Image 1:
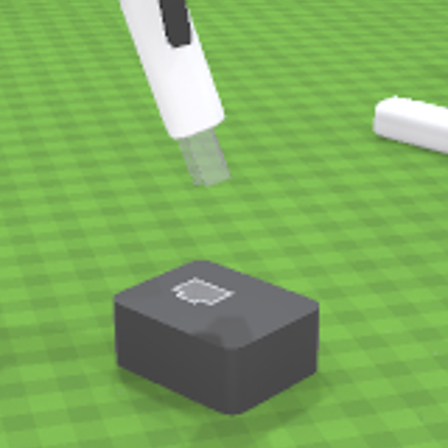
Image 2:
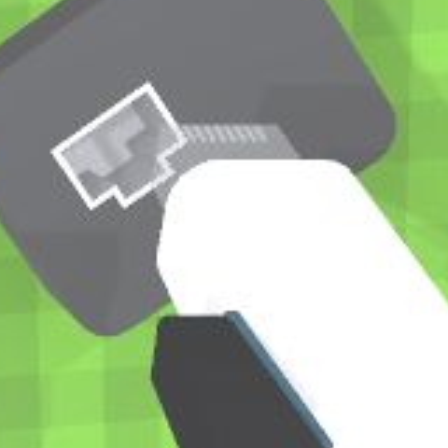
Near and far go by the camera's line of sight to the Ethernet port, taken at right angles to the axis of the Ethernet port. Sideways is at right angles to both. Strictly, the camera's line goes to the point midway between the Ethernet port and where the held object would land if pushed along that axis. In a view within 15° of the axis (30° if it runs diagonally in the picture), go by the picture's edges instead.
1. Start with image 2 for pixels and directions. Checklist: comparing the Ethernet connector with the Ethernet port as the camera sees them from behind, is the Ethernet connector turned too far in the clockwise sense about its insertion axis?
Yes
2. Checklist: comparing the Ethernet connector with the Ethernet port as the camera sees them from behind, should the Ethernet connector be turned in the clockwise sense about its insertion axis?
No
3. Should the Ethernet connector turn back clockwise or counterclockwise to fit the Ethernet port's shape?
counterclockwise
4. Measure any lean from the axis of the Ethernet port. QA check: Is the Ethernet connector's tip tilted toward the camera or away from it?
The tip is tilted 8° toward the camera.
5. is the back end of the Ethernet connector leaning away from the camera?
yes
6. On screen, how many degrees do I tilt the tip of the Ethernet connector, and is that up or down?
18°, down
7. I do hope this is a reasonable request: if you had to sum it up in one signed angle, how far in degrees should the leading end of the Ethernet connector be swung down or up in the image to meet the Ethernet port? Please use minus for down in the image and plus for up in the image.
-18°
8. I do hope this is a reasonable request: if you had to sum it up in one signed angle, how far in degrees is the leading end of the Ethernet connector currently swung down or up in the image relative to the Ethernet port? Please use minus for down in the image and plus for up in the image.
+18°
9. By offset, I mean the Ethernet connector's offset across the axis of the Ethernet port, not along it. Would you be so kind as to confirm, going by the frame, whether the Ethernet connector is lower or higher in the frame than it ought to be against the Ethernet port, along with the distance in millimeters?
Higher, 3.2 mm
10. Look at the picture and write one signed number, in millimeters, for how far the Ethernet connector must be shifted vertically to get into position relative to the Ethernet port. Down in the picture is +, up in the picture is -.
+3.2 mm
